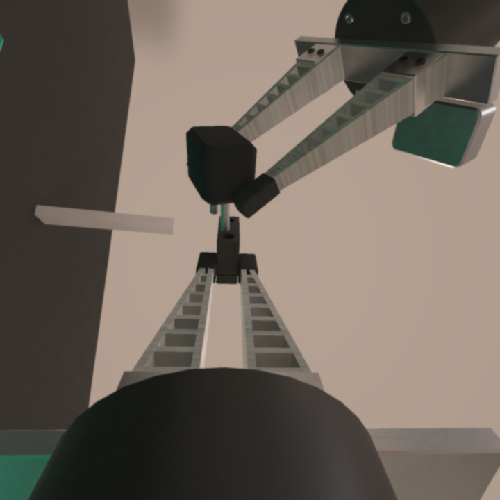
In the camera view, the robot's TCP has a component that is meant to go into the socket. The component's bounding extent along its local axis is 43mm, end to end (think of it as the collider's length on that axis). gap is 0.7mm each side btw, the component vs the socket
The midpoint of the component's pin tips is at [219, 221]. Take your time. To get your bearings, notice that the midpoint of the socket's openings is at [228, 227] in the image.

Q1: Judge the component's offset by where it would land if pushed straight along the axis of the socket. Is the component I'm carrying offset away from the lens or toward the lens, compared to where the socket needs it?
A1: It's offset away from the lens.

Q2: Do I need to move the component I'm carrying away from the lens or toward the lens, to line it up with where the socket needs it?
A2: I need to move it toward the lens.
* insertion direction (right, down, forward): [-0.07, 0.87, 0.49]

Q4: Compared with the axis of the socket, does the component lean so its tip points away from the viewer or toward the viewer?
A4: away

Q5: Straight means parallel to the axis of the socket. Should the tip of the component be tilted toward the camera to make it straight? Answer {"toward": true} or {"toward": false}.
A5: {"toward": true}
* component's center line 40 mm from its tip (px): [219, 142]
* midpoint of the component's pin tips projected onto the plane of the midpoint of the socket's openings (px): [219, 223]

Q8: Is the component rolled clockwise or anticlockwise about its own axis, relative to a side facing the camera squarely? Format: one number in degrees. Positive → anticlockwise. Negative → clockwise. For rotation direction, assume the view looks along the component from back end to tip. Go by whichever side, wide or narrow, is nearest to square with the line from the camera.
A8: 17

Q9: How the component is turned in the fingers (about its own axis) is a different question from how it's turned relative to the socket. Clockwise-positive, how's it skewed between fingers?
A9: +11°

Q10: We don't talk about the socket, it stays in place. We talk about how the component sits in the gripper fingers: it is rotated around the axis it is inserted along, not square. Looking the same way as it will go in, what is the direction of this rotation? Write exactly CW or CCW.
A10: CW

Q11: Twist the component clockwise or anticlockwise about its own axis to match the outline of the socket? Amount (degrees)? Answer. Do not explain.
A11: clockwise, 19°
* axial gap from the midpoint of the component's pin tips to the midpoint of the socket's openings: 1.5 mm
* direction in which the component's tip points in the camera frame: [-0.06, 0.83, 0.56]

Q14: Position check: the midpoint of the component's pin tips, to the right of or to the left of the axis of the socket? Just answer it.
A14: left

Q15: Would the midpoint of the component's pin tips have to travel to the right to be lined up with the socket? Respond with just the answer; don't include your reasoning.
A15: yes
